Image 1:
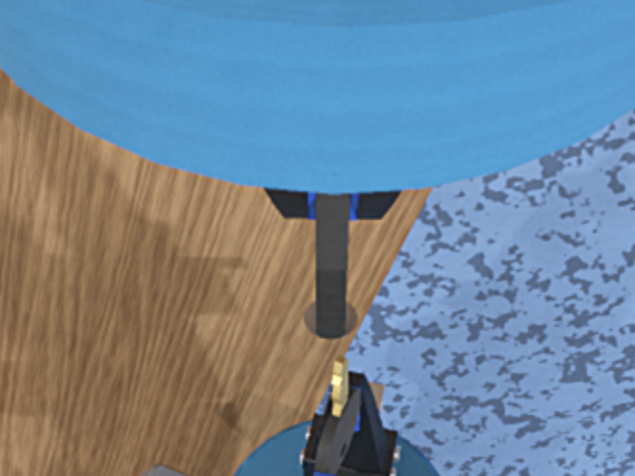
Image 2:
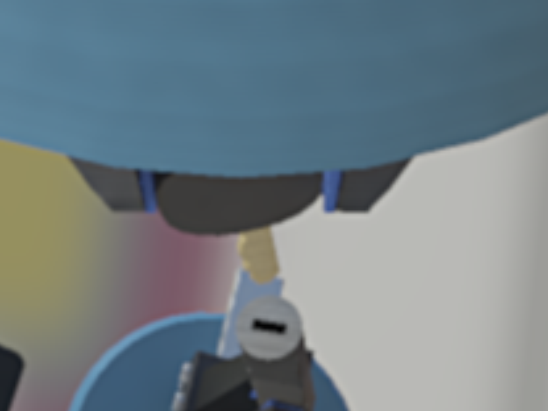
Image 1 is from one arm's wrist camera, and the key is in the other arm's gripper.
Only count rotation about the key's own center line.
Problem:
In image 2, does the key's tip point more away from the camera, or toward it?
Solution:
away

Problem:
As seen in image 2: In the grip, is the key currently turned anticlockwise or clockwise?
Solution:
anticlockwise

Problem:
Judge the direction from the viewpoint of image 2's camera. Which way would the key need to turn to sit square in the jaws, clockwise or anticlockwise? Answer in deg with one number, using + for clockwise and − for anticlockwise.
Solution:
+10

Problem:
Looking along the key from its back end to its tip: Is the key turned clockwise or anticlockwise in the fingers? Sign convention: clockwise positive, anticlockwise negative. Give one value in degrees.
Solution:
-10
